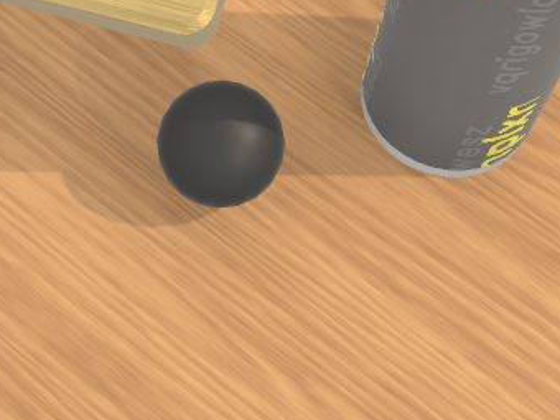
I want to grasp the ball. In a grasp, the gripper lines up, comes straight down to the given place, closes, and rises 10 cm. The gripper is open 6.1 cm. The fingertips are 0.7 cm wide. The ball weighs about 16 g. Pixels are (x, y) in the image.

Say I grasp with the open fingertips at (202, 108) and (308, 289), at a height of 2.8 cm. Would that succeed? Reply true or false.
false
